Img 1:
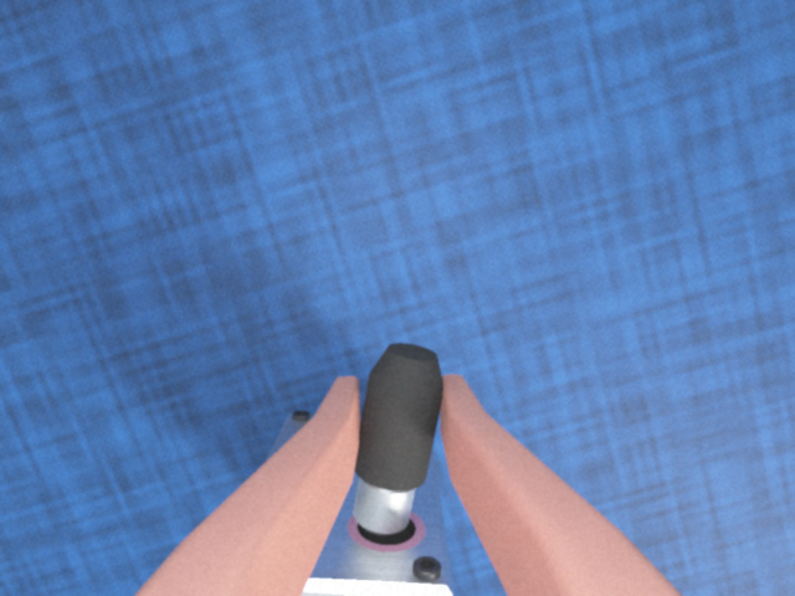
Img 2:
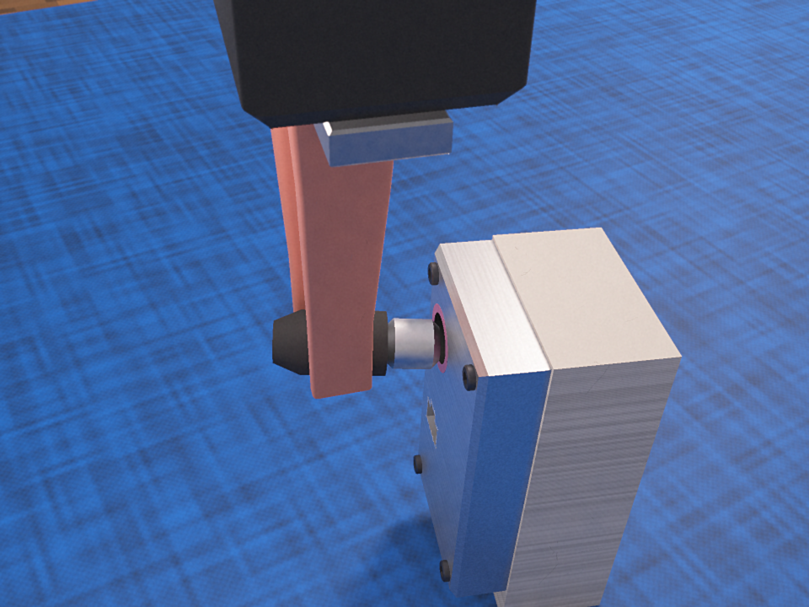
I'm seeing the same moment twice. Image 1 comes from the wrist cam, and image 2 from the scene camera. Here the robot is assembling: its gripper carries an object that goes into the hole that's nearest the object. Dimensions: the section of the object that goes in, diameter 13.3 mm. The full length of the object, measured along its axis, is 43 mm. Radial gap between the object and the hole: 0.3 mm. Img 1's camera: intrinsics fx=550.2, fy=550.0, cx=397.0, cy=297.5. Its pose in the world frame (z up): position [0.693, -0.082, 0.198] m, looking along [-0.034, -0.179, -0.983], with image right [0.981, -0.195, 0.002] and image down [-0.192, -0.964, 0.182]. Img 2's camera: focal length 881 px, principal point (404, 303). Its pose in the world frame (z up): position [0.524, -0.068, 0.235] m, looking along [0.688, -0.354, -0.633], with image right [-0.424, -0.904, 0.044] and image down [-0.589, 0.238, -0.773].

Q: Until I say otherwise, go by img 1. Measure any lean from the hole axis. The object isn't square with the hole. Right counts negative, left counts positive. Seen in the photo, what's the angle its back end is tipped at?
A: -7°

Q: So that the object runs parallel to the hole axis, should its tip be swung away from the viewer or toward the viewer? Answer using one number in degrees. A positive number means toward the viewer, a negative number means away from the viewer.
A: 2
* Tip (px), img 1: (379, 522)
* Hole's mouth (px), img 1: (386, 527)
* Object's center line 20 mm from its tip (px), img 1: (394, 446)
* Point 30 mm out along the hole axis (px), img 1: (393, 407)
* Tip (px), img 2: (438, 344)
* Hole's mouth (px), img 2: (439, 338)
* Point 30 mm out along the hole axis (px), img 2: (326, 348)
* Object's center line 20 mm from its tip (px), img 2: (362, 343)
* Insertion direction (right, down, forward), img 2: [0.98, -0.08, 0.17]
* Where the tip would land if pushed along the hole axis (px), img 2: (440, 344)
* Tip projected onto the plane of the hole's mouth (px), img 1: (379, 525)
